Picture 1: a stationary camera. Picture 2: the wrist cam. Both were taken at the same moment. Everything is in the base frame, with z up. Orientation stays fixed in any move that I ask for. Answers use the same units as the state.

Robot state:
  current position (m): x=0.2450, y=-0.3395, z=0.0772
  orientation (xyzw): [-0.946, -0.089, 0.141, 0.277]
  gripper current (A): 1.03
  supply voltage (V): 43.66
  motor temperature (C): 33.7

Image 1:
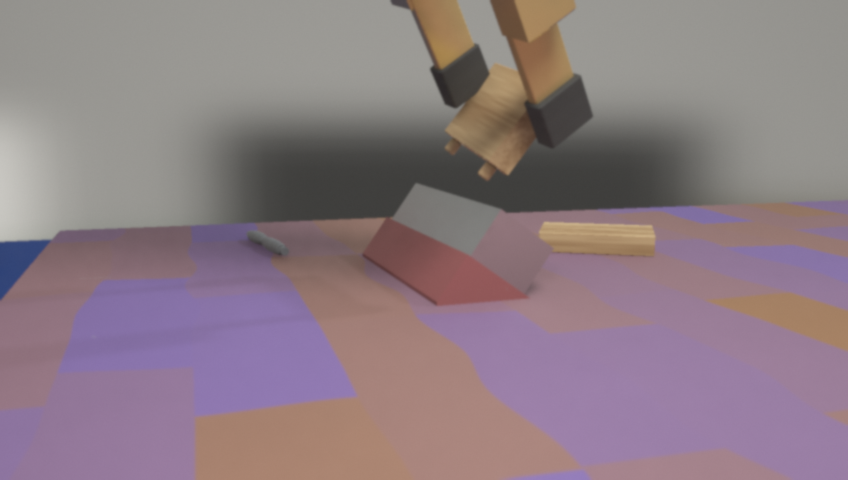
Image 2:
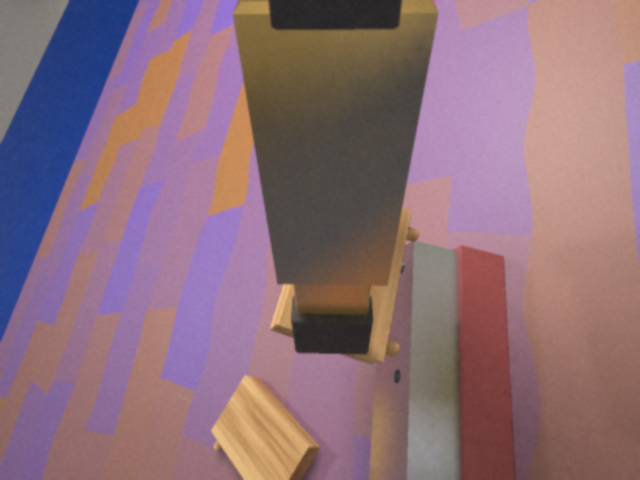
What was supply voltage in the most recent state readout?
43.66 V

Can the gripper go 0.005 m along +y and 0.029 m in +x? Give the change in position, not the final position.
x=0.0290, y=0.0050, z=0.0000
